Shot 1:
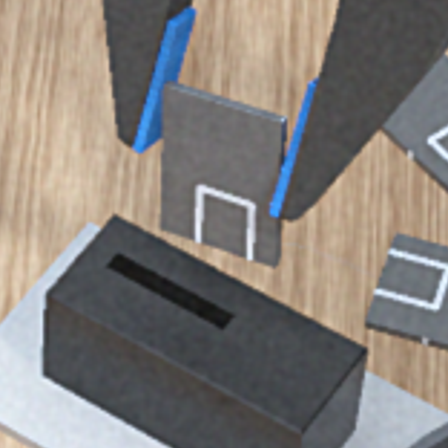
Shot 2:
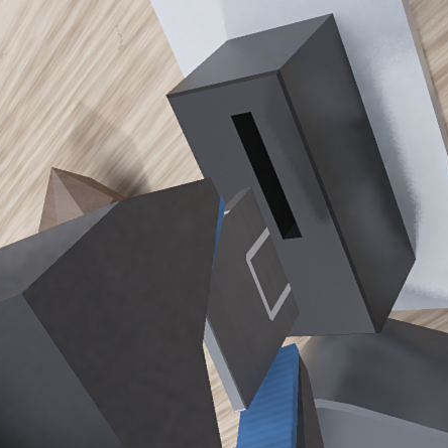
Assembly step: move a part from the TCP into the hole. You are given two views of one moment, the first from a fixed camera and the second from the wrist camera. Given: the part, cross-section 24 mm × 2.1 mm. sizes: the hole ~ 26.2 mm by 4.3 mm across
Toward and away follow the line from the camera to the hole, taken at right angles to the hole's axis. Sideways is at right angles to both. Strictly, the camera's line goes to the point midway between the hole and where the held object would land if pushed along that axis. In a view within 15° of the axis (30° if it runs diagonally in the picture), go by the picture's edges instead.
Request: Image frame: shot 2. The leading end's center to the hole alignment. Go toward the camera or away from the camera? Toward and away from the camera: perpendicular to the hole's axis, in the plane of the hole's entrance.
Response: toward

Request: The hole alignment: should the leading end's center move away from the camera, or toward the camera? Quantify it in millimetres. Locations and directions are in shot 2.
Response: toward, 1.1 mm
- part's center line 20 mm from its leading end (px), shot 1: [222, 156]
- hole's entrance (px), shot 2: [267, 178]
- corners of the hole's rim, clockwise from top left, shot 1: [117, 251], [235, 315], [223, 330], [105, 266]
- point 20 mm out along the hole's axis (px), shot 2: [219, 239]
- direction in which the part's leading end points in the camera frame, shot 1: [0.03, 0.83, 0.55]
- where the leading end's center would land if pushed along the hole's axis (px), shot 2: [301, 209]
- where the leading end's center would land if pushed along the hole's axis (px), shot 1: [214, 293]
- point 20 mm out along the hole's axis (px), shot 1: [176, 222]

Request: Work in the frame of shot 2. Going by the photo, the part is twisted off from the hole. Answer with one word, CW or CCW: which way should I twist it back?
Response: CW

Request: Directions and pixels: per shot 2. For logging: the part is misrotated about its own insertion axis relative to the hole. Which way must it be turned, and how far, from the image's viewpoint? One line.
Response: clockwise 3 degrees
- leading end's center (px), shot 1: [219, 246]
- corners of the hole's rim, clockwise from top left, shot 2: [230, 115], [250, 111], [302, 237], [282, 239]
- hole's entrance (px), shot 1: [170, 290]
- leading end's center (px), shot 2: [271, 252]

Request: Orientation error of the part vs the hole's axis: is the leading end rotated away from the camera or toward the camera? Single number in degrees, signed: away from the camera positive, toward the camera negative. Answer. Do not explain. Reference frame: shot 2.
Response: 15

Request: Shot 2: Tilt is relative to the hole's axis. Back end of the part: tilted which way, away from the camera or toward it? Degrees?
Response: Toward the camera, 15°

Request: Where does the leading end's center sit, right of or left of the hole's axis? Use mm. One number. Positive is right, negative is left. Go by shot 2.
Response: 8.3

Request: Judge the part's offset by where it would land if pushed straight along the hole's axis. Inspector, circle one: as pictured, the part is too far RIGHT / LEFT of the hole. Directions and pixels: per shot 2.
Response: Right
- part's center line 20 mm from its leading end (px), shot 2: [235, 302]

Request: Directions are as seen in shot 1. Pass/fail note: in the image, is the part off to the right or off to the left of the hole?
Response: Off to the right

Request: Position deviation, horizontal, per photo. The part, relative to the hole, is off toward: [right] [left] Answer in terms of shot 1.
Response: Right

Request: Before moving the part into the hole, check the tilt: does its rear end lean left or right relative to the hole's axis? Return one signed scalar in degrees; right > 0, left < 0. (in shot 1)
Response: -3

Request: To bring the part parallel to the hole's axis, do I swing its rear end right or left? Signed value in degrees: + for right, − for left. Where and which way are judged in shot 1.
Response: 3
